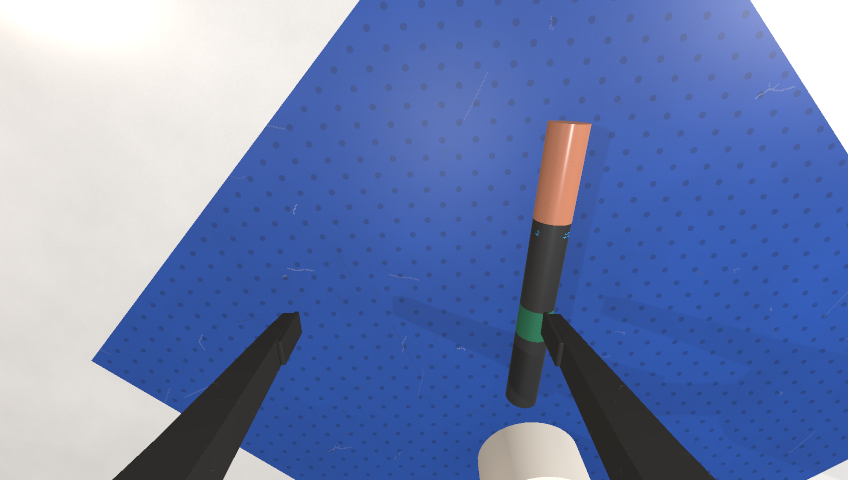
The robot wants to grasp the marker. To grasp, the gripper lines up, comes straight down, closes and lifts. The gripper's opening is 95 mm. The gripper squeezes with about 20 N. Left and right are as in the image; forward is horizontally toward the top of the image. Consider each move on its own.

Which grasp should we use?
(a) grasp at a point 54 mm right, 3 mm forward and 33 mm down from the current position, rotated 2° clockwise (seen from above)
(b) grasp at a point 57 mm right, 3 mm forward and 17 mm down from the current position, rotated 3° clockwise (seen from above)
(a)

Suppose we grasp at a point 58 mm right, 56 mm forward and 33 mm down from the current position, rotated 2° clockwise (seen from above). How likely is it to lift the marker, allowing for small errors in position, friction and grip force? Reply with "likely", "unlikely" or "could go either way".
likely

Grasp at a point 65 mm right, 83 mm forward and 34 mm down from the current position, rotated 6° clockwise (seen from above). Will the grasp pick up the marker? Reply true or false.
false

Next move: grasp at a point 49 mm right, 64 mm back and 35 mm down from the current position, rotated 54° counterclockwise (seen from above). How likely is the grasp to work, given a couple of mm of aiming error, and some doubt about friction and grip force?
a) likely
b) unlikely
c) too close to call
b

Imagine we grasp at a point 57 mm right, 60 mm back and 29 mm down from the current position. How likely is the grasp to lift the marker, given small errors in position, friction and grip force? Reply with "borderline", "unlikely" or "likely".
borderline

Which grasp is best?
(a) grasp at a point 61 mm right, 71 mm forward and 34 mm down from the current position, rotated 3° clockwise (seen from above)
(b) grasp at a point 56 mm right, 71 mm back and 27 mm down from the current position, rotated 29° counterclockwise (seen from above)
(a)

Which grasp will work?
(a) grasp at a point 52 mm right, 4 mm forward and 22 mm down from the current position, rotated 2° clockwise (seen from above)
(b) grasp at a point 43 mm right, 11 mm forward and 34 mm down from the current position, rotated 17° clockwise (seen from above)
(b)

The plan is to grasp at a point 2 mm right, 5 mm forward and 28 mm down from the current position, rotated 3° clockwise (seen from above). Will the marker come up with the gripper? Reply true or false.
false

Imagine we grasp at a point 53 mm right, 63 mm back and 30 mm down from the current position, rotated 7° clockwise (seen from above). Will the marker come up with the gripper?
Yes

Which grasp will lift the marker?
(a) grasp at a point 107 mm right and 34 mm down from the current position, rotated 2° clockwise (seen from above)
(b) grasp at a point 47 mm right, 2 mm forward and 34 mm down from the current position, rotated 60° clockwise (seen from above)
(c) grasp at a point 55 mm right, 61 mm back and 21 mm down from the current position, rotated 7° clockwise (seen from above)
(b)
